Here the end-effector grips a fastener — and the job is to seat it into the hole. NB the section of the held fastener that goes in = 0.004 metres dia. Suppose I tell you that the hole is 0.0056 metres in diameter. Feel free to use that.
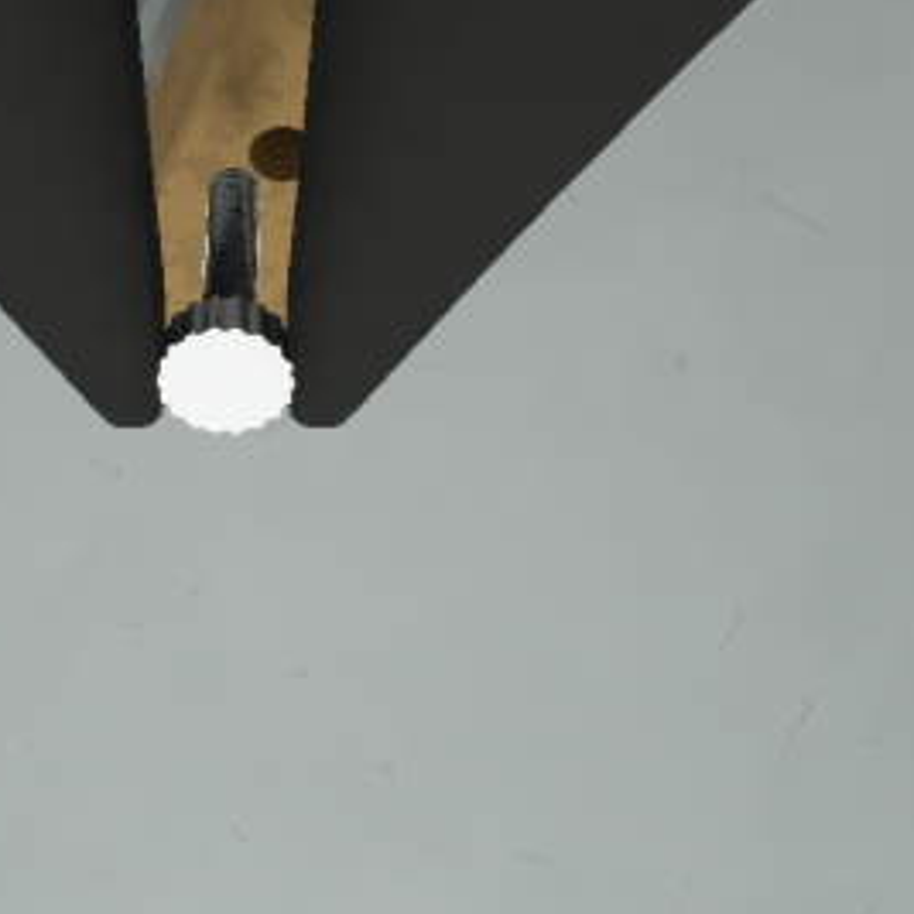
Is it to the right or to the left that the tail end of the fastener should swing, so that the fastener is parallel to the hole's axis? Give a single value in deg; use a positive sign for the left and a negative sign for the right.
-1.3
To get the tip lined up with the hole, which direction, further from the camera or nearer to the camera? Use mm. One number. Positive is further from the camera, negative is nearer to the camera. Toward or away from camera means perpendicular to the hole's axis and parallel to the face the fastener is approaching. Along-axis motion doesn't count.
+0.6
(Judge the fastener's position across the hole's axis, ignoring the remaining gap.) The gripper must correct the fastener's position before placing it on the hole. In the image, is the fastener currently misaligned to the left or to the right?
To the left
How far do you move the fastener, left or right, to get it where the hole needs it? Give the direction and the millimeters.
3.9 mm right
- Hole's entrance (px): (282, 154)
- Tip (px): (234, 186)
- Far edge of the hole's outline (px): (282, 182)
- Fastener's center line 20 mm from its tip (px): (226, 349)
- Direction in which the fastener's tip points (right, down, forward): [0.03, -0.75, 0.66]
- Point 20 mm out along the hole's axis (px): (287, 312)
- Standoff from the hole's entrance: 5.1 mm
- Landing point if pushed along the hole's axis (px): (234, 149)
